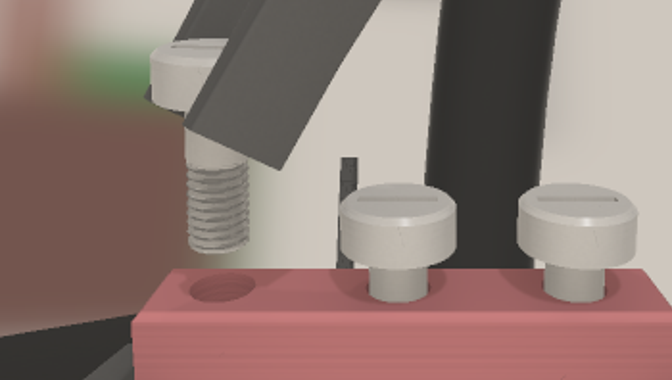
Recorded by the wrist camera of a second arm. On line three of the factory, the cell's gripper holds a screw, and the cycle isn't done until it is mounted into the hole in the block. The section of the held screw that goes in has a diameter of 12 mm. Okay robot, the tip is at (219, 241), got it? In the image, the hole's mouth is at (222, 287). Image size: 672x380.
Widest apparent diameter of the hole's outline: 67 px
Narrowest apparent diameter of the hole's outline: 28 px
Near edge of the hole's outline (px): (223, 302)
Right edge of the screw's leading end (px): (249, 239)
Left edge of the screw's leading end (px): (189, 244)
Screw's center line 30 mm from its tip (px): (215, 94)
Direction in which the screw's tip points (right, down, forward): [-0.04, 0.98, 0.21]
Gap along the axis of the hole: 9.5 mm
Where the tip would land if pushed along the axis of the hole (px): (221, 286)
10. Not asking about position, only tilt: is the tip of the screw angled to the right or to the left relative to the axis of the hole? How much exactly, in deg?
Left, 1 degree
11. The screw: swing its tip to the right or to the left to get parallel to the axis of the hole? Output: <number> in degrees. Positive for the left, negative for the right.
-1
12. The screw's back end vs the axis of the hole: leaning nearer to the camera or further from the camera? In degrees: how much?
Nearer, 4 degrees
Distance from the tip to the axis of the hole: 0.3 mm
